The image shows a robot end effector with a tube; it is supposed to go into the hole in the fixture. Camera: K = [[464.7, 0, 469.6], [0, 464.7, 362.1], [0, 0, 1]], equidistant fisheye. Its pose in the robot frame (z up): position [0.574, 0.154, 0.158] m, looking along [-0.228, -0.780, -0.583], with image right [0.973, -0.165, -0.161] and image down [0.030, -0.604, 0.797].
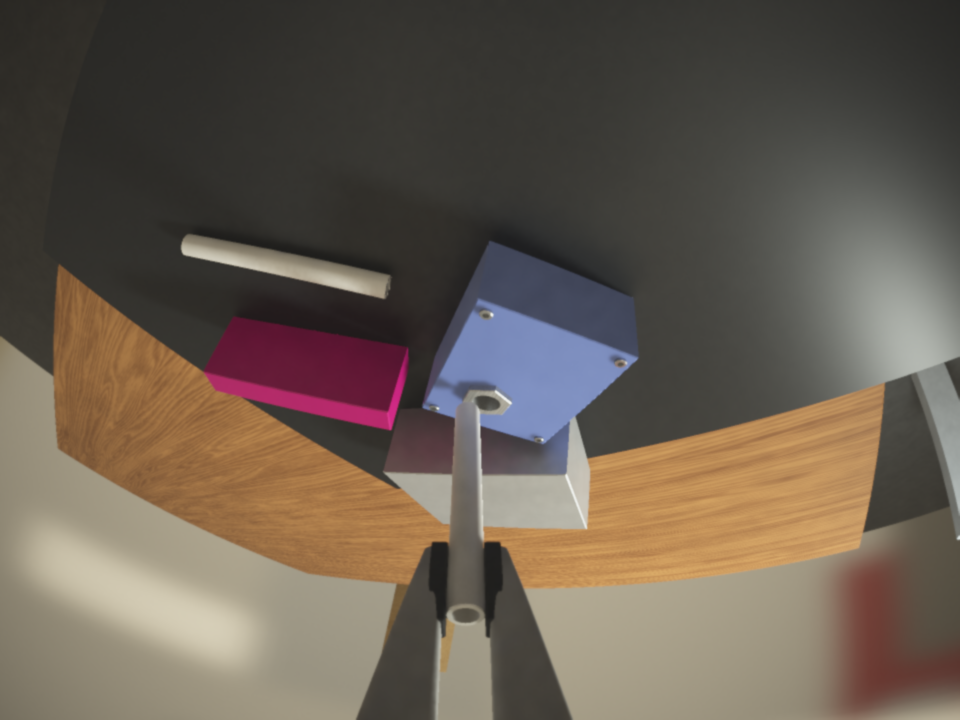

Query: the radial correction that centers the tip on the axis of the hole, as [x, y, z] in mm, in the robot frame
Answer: [8.5, 0.4, 0.0]
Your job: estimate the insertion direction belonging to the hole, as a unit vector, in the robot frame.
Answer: [0.00, 0.00, -1.00]
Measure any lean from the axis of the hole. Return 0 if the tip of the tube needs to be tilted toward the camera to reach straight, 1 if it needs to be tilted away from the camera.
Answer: 0
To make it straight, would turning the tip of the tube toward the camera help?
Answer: Yes
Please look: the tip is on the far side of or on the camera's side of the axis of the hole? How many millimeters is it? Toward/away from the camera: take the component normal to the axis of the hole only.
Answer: 2 mm to the far side
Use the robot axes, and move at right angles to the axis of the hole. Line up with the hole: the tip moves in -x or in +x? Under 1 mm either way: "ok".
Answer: +x
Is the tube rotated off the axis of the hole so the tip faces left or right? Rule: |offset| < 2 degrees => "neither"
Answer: left
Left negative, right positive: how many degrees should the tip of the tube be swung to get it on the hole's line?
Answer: 6°
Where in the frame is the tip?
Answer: (467, 412)
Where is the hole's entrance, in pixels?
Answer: (486, 403)
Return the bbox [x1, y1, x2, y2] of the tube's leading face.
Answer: [455, 401, 479, 422]
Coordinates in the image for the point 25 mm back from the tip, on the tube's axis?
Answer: (467, 441)
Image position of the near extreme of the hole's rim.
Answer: (487, 395)
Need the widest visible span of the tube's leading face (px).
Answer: 24
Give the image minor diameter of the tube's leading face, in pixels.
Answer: 20
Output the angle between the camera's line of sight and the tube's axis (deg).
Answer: 31
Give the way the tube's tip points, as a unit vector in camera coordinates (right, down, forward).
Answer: [0.00, -0.42, 0.91]
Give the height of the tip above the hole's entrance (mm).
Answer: 5
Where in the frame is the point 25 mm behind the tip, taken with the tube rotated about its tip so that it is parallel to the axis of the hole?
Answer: (458, 459)
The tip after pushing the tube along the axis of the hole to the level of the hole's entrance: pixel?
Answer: (469, 402)
